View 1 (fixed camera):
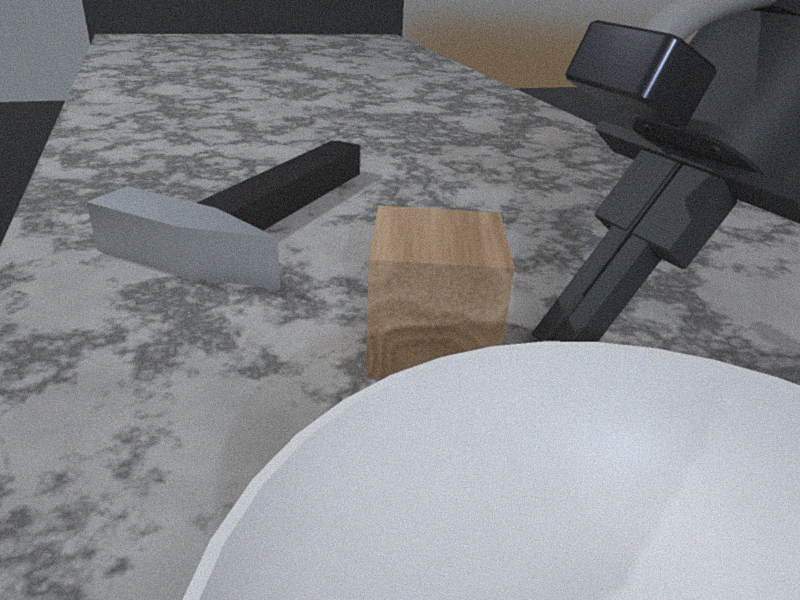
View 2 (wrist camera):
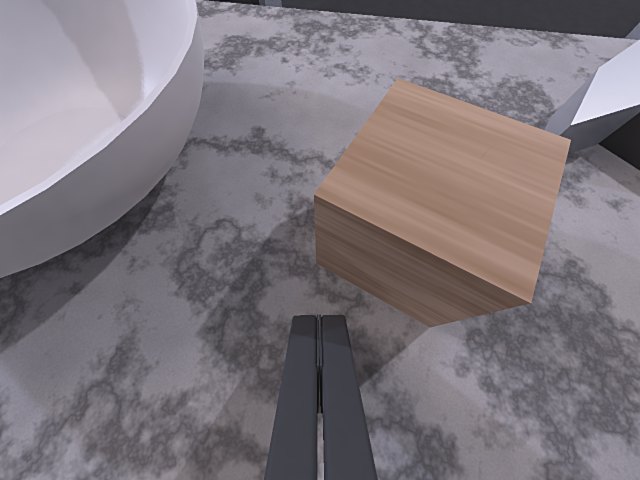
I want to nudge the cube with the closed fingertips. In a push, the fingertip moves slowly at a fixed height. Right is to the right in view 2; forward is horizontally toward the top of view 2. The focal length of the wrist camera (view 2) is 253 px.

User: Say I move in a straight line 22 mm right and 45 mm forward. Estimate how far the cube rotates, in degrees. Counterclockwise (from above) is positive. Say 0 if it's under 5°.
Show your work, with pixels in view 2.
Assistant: The push goes from (319, 333) to (364, 233).
In view 2, it goes mostly up.
The center of mass is at (415, 215). Projected to the push's height, it's at (400, 237).
The push's line passes left of the center of mass.
Pushing up, left of the center of mass, turns it clockwise.
Answer: -23
